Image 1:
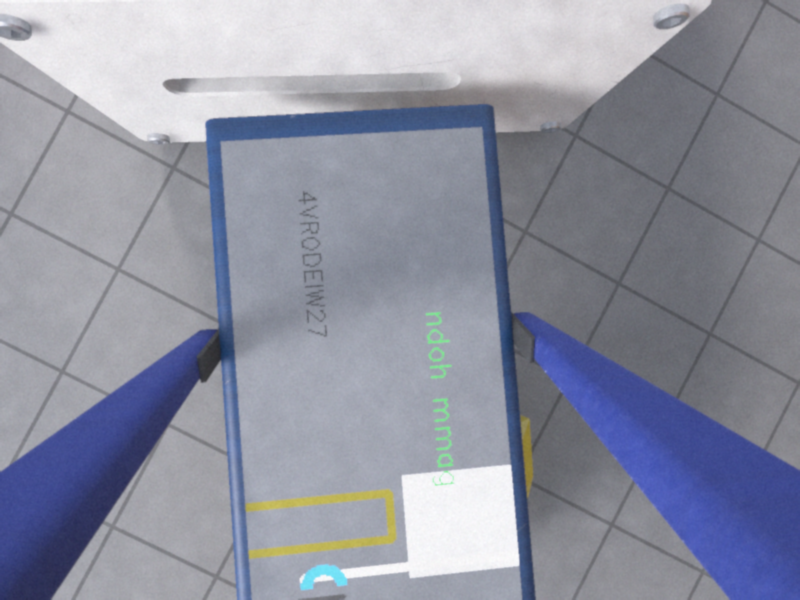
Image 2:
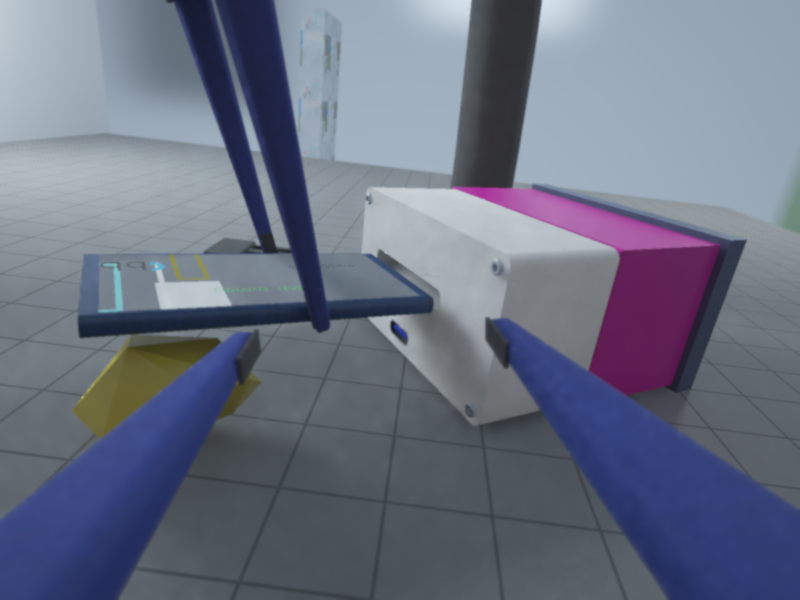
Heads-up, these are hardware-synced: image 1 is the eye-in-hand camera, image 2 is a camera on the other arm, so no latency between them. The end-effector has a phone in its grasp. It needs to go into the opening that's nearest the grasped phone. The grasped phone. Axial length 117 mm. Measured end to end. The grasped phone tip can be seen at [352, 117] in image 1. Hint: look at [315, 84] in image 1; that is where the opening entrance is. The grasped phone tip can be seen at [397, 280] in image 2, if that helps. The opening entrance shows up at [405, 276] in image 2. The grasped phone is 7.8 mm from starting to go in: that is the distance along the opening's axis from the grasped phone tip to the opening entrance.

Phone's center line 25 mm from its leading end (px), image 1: [361, 233]
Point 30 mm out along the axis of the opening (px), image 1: [322, 223]
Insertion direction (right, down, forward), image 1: [-0.05, -1.00, -0.01]
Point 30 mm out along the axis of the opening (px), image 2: [343, 280]
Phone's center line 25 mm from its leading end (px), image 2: [344, 282]
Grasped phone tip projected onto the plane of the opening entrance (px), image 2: [413, 279]
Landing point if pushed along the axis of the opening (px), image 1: [350, 80]
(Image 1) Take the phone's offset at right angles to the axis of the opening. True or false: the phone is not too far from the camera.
True
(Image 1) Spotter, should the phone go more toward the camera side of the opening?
No
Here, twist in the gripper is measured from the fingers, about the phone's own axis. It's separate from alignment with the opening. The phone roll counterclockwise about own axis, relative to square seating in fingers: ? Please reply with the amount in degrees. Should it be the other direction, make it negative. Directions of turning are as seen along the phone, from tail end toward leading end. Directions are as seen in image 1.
0
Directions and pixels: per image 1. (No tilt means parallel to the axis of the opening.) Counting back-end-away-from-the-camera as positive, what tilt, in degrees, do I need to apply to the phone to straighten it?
3 degrees
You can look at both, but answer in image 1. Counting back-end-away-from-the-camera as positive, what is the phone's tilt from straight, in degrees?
-3 degrees
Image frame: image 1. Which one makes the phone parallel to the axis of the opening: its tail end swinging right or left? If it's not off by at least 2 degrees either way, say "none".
none
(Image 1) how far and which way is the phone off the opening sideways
7.5 mm right
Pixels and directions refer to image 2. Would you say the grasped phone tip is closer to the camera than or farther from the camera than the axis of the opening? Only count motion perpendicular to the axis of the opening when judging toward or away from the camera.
Closer
